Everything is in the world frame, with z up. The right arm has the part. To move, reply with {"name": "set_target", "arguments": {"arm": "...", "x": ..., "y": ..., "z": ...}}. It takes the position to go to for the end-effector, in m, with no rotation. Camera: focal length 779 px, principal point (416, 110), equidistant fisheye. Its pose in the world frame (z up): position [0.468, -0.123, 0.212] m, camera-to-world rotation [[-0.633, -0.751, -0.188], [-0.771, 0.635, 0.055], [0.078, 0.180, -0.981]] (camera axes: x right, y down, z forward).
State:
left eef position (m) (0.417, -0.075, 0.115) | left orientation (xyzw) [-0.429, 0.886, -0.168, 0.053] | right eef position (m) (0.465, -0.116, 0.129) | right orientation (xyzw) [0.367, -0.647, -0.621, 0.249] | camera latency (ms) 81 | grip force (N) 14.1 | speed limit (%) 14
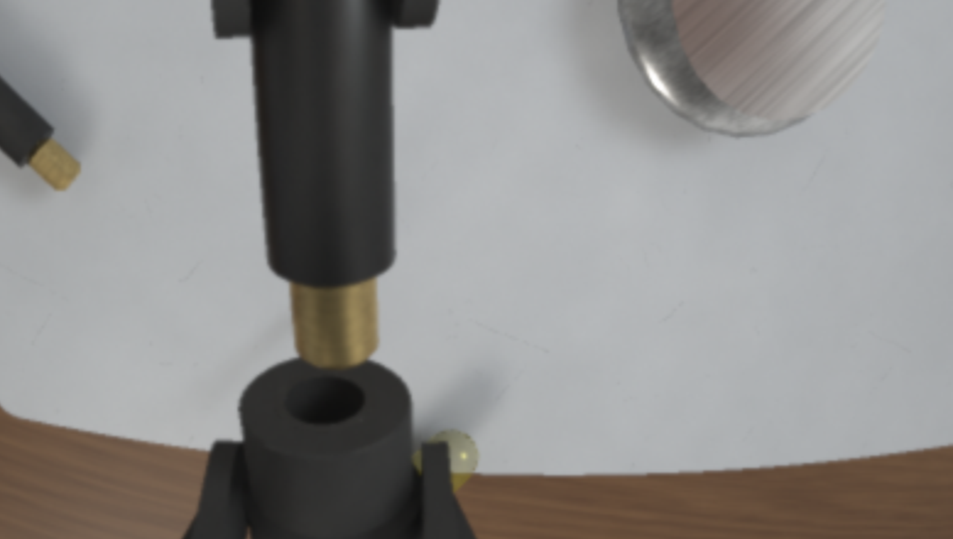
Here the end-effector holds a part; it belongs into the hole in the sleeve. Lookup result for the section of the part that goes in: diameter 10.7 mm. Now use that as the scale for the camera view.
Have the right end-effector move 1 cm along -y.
{"name": "set_target", "arguments": {"arm": "right", "x": 0.465, "y": -0.126, "z": 0.129}}

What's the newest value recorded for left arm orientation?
[-0.429, 0.886, -0.168, 0.053]

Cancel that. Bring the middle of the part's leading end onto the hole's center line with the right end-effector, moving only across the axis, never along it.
{"name": "set_target", "arguments": {"arm": "right", "x": 0.466, "y": -0.114, "z": 0.128}}
